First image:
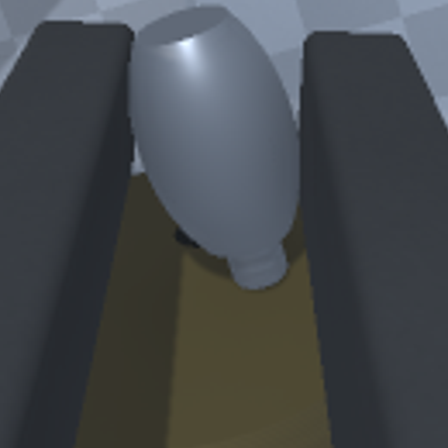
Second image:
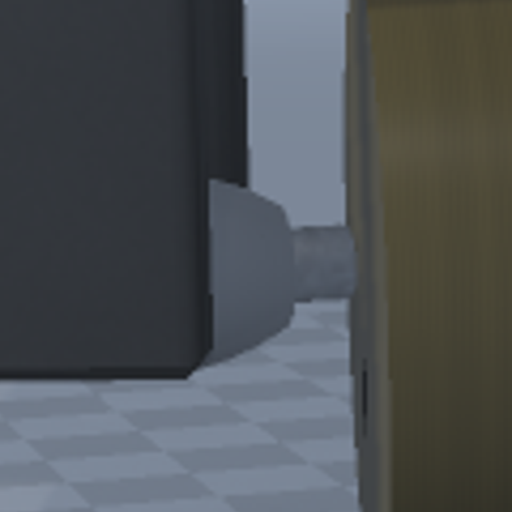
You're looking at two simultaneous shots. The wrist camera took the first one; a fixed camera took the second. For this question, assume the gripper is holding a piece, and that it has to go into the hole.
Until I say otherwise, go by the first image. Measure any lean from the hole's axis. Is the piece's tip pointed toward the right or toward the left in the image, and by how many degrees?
Toward the right, 11°

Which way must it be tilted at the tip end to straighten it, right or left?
left

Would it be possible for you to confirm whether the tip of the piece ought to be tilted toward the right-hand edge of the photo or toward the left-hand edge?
It ought to be tilted toward the left-hand edge.

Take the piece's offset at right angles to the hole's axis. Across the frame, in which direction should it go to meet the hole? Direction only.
left

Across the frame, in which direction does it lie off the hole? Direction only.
right

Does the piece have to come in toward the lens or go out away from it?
out
